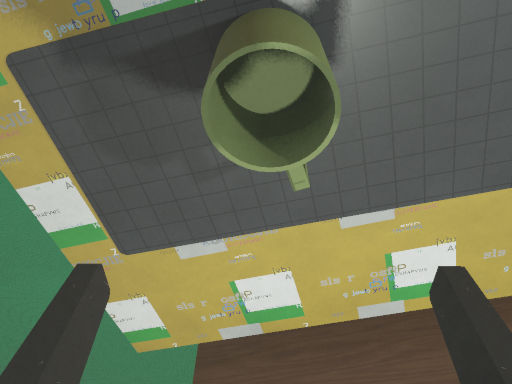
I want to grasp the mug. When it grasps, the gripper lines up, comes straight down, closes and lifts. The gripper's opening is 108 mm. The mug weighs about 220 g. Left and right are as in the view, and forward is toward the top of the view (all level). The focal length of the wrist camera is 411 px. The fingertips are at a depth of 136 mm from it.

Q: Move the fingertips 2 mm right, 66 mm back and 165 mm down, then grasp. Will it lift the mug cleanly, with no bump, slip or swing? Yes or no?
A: Yes

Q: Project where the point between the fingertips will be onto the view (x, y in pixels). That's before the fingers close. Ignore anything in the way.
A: (268, 172)

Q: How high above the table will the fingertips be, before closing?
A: 49 mm
